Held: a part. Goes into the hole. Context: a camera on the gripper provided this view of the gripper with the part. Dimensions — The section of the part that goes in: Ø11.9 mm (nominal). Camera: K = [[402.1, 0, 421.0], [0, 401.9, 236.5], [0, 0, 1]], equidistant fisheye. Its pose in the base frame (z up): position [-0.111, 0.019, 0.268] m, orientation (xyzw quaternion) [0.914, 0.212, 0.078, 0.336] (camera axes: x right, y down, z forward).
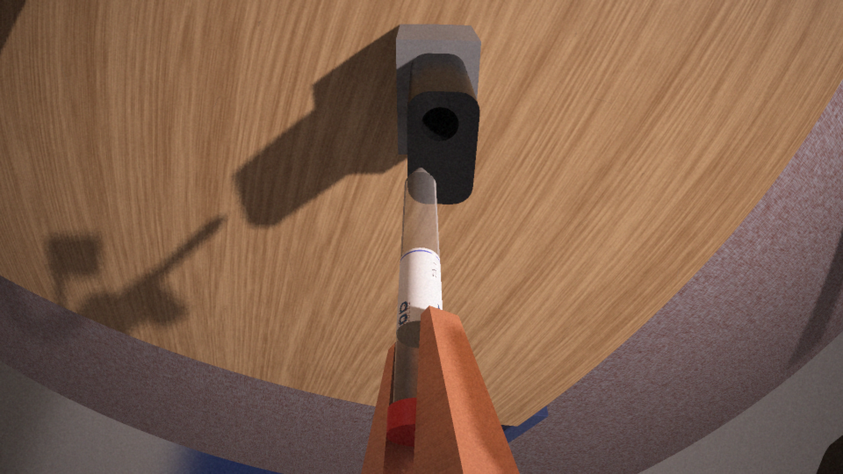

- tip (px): (420, 170)
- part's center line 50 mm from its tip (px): (420, 256)
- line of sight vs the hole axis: 24.5°
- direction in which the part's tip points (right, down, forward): [0.00, -0.65, 0.76]
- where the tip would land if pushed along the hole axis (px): (420, 151)
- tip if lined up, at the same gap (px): (441, 142)

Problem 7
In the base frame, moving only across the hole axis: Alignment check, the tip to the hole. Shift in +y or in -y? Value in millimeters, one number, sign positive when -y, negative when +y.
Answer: -15.2

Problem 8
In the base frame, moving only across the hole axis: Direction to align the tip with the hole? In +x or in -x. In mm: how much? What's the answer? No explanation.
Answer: +x, 1.7 mm

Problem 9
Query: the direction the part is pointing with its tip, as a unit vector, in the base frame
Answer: [0.00, 0.00, -1.00]

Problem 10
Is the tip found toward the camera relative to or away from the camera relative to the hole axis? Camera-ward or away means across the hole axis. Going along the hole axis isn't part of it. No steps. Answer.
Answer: away

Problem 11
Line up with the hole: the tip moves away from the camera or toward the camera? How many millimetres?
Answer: toward, 12.5 mm

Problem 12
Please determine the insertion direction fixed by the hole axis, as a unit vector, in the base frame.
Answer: [0.00, 0.00, -1.00]
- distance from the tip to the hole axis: 15.3 mm
